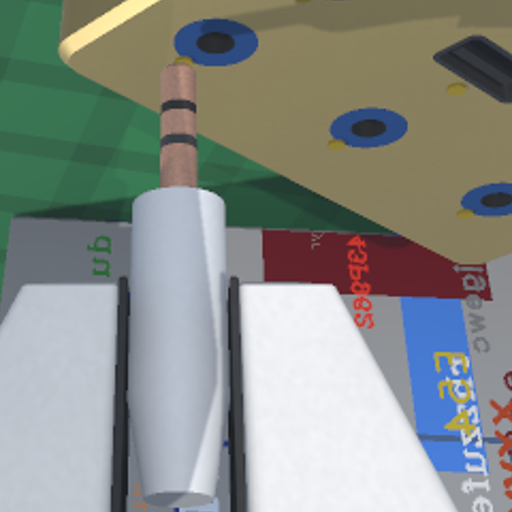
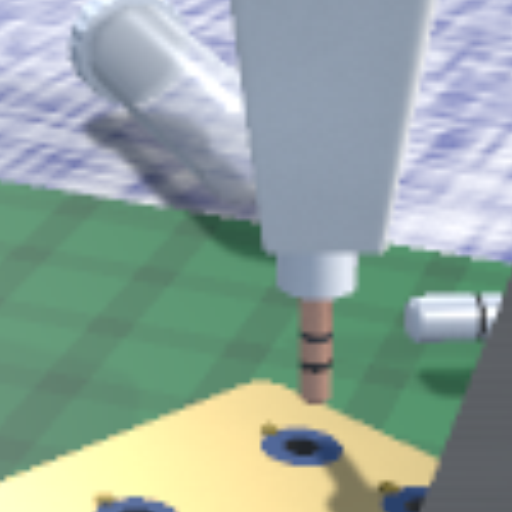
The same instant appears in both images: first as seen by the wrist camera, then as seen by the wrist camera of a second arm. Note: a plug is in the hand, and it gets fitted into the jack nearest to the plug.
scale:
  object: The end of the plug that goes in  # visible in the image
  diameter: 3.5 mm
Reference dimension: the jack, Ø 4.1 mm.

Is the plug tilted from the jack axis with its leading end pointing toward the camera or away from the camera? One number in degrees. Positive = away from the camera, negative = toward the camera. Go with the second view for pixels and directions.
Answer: 1

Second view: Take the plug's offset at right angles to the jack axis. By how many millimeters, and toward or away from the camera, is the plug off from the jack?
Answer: 3.9 mm away from the camera.

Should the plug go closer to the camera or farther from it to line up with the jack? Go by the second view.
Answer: Closer

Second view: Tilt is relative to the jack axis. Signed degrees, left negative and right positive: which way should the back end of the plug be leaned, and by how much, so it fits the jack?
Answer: +3°
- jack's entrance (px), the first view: x=215, y=42
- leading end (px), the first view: x=178, y=68
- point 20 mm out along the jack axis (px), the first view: x=218, y=232
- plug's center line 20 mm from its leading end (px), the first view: x=178, y=273
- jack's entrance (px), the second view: x=301, y=447
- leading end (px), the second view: x=314, y=399
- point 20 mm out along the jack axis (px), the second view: x=313, y=277
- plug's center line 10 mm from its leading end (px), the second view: x=316, y=316
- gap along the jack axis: 3.9 mm
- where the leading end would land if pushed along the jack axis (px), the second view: x=312, y=431
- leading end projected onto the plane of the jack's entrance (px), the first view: x=179, y=35
